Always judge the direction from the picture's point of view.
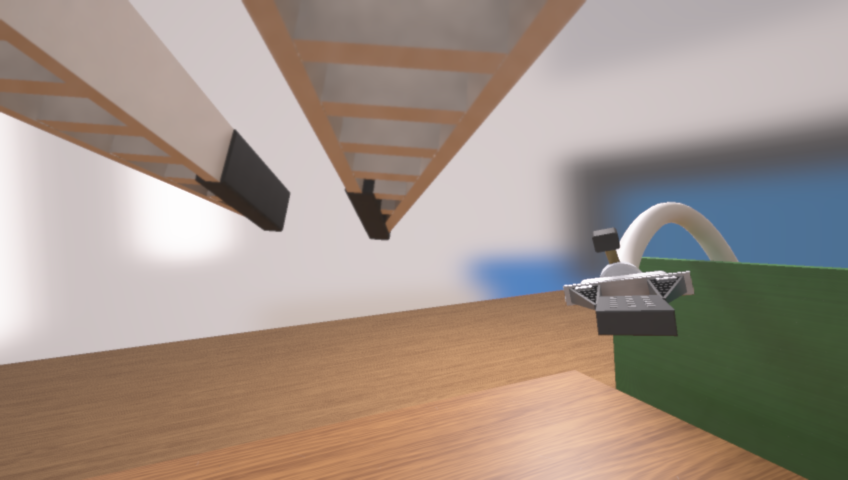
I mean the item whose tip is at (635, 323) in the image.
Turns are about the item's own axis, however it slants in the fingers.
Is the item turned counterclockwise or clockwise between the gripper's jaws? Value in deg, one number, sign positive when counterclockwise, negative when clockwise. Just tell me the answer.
-4
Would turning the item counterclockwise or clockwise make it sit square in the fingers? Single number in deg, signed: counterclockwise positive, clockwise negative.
+4
